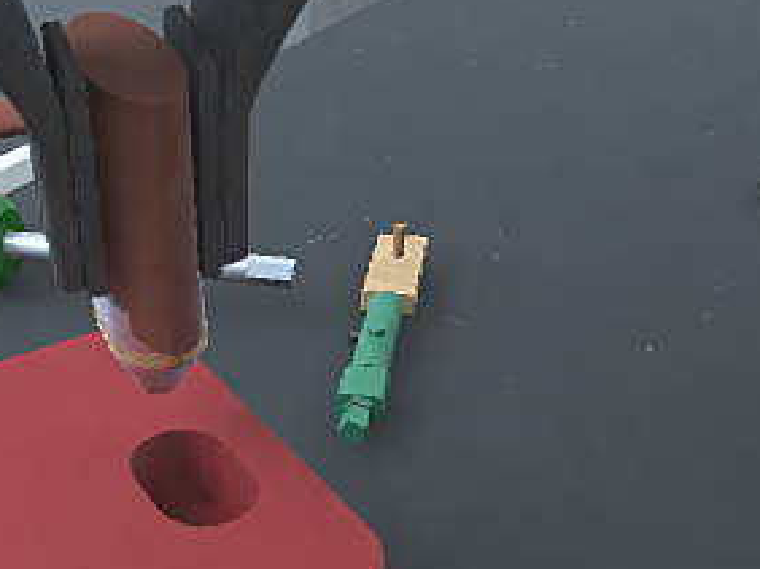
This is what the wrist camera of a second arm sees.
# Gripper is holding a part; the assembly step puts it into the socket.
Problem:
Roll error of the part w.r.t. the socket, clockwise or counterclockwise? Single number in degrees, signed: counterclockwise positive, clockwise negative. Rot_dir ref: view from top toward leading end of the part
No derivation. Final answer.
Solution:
-8

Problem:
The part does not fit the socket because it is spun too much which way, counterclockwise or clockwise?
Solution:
clockwise
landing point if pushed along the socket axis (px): [160, 434]
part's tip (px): [154, 373]
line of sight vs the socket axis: 51°
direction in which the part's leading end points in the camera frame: [0.05, 0.73, 0.68]

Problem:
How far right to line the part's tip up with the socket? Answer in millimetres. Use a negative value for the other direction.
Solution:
3.6
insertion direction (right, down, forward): [0.06, 0.79, 0.62]
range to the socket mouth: 12.5 cm

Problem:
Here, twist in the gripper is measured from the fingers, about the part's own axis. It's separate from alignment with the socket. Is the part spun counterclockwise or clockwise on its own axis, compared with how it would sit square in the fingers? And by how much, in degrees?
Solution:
counterclockwise, 6°

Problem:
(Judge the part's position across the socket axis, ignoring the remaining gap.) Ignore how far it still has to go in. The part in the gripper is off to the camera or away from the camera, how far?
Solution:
Away from the camera, 8.9 mm.

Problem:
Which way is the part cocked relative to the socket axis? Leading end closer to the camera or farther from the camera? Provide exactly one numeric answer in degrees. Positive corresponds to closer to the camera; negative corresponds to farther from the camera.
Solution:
-5

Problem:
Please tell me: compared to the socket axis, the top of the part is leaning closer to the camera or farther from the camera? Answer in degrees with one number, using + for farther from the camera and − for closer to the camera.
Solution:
-5
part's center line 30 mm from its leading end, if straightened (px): [131, 139]
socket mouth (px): [192, 475]
